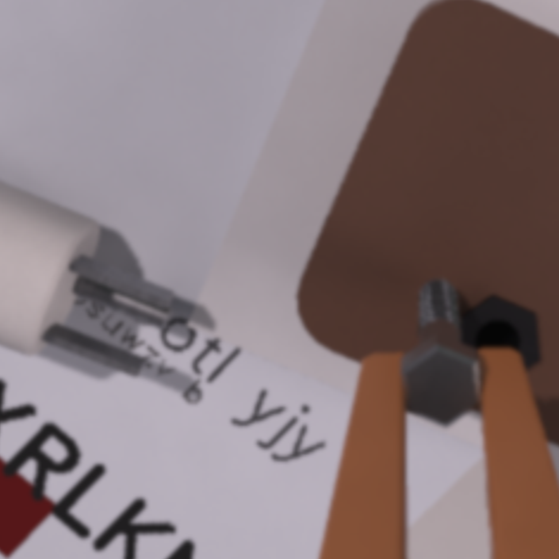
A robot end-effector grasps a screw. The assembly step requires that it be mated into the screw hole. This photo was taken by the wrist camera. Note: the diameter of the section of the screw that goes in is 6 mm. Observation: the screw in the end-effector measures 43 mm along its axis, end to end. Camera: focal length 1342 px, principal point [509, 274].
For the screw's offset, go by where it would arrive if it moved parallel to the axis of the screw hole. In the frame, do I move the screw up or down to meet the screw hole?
down
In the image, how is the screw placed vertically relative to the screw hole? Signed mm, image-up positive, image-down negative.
+7.9 mm
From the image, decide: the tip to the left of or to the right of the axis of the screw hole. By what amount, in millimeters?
Left, 9.1 mm
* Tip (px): [438, 297]
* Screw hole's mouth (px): [497, 341]
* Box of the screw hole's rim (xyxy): [474, 319, 520, 363]
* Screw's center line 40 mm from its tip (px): [441, 380]
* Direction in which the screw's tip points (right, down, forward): [-0.06, -0.24, 0.97]
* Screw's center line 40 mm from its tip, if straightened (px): [440, 376]
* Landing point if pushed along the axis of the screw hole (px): [438, 293]
